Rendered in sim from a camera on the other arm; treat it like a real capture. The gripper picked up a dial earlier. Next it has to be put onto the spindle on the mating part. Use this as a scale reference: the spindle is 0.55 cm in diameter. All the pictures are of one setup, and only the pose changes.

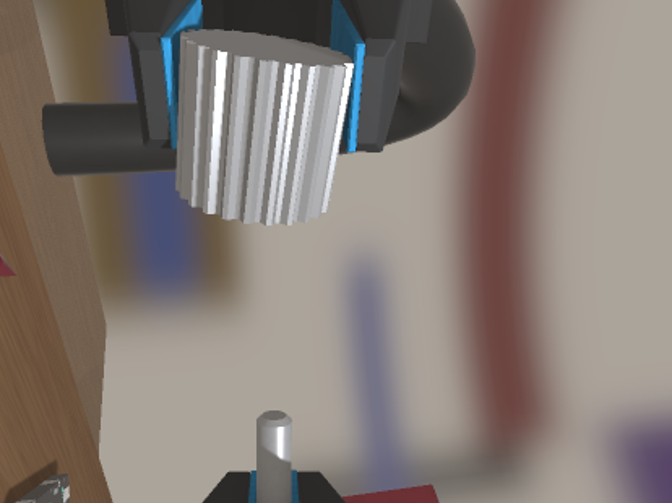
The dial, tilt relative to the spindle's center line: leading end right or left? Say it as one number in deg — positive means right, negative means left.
-6

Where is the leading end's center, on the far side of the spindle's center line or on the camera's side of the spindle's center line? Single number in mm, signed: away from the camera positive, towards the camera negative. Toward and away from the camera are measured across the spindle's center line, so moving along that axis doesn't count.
+5
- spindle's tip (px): [274, 415]

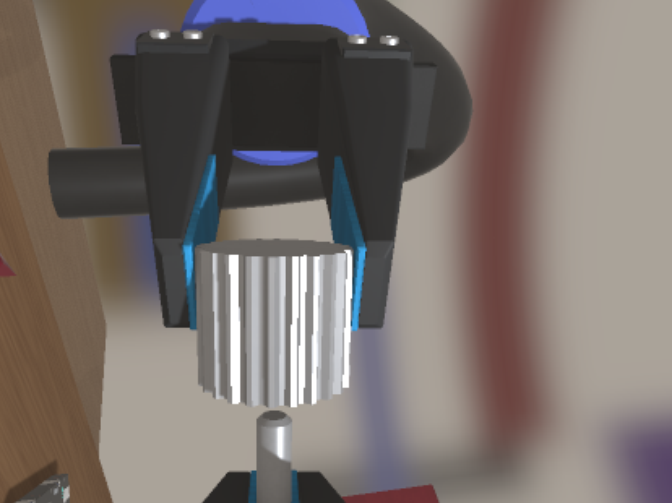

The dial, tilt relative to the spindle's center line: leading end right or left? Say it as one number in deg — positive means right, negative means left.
0

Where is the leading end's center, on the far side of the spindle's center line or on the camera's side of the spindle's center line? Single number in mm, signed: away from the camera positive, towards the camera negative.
0
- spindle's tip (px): [274, 415]

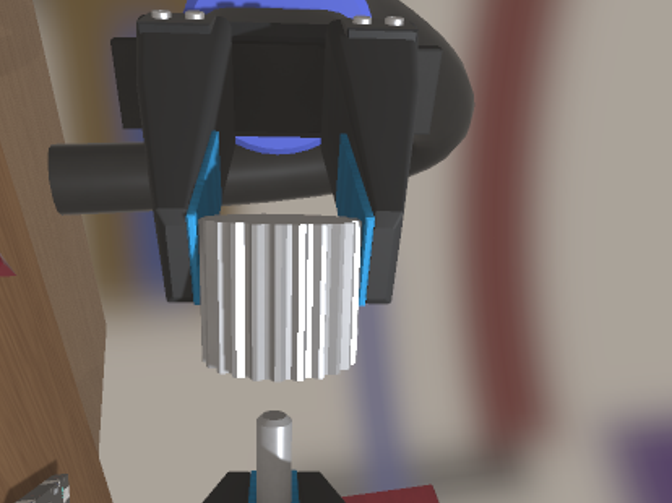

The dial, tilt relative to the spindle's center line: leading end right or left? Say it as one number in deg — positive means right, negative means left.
0

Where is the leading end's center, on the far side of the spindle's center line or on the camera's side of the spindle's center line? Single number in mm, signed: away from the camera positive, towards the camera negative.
-1
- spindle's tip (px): [274, 415]

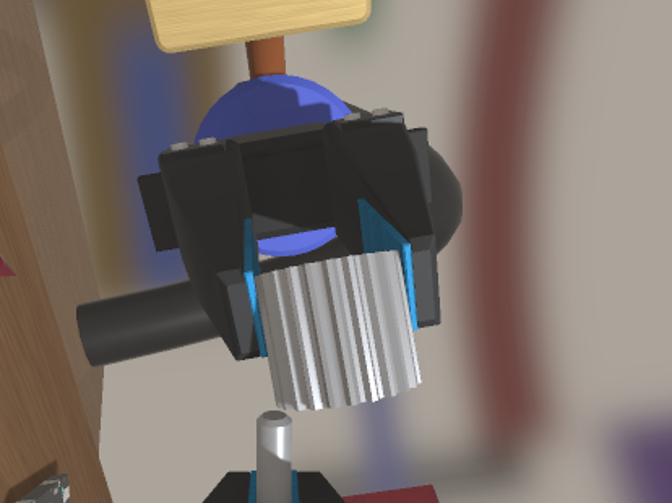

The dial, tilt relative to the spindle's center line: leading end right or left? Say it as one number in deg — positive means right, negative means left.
+11

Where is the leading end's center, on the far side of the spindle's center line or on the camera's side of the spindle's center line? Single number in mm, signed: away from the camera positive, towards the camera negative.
+2
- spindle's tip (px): [274, 415]

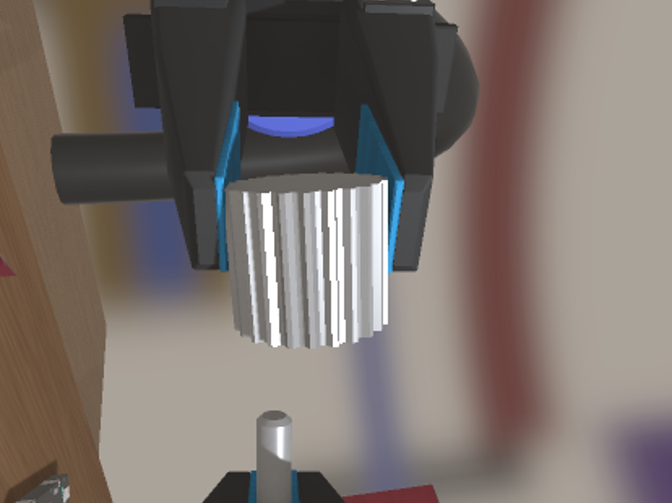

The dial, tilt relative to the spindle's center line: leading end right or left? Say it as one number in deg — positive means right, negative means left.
+4

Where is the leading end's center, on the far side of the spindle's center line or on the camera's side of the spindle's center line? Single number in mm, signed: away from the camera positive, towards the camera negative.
0
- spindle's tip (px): [274, 415]

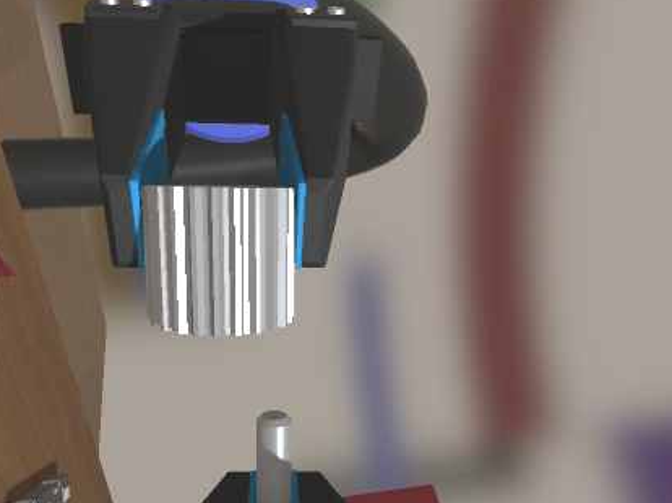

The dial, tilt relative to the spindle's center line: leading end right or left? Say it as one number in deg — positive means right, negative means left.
0

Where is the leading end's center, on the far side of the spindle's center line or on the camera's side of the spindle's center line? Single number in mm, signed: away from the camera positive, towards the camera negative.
+6
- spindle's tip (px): [274, 415]

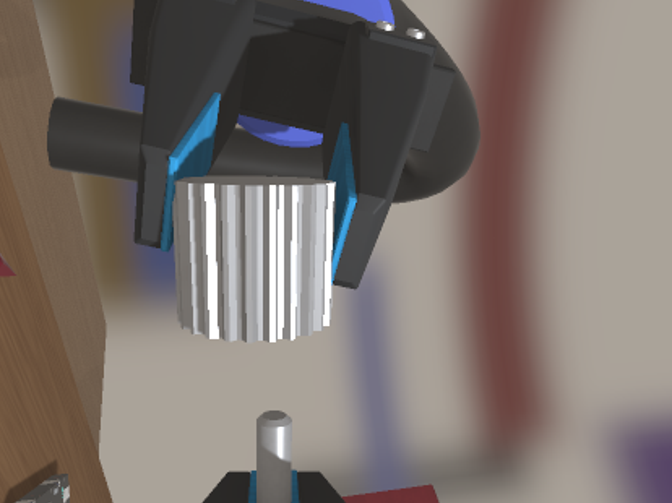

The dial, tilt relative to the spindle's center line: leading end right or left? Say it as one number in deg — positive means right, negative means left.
0

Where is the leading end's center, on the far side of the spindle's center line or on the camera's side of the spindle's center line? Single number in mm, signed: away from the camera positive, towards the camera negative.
+1
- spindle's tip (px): [274, 415]

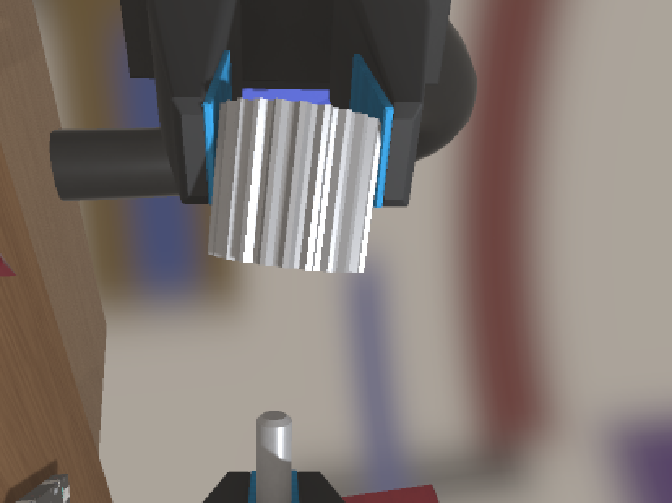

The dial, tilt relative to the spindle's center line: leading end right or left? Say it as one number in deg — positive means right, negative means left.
-6

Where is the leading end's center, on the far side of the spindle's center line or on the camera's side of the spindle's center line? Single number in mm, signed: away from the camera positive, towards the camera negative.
0
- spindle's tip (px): [274, 415]
